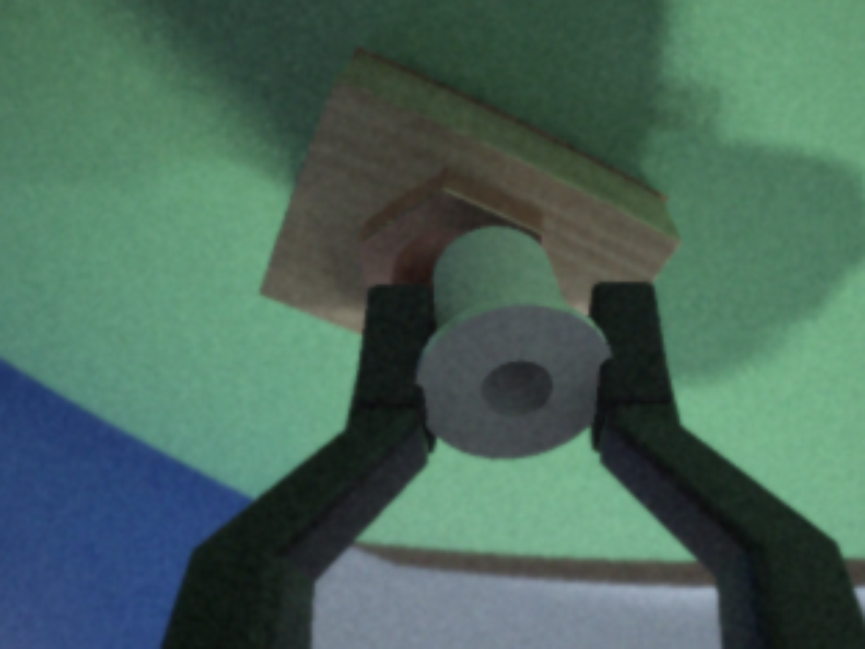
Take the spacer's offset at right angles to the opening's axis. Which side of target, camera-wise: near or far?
Near.
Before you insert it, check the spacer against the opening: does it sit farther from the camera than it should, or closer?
Closer
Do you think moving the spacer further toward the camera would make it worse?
Yes
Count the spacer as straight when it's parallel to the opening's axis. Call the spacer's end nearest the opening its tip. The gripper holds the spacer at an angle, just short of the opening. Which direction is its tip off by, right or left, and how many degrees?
Left, 7.4 degrees
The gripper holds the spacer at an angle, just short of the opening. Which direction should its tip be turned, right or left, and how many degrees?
Right, 7.4 degrees
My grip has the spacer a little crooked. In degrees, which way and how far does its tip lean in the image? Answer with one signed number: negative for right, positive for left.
7.4°
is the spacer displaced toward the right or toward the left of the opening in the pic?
toward the right
